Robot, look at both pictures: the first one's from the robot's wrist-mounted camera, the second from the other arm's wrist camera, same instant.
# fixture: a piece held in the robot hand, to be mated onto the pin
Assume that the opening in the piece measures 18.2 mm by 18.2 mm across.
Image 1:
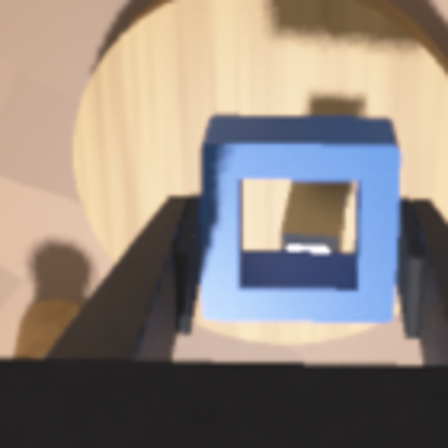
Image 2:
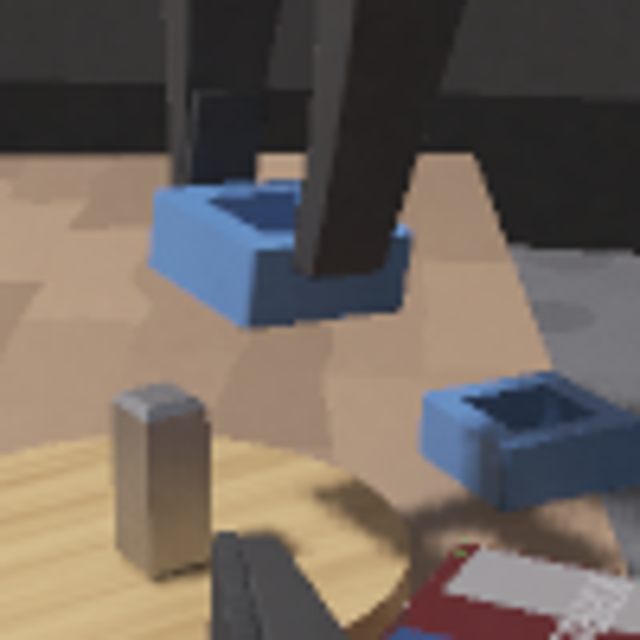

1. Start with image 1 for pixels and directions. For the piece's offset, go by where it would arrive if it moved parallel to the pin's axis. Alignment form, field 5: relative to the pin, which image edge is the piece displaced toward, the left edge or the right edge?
Left edge
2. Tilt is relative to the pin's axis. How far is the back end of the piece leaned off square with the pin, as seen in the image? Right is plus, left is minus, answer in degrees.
4.5°
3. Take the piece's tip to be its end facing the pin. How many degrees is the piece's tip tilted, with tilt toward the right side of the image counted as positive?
-4.5°
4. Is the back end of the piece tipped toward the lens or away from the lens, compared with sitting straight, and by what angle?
Toward the lens, 5.5°
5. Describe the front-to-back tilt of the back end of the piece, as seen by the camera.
Leaning toward the camera
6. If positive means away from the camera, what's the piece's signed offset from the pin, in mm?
-20.9 mm
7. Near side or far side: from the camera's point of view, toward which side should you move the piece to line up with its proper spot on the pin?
Far side
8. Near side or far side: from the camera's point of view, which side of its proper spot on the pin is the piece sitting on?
Near side
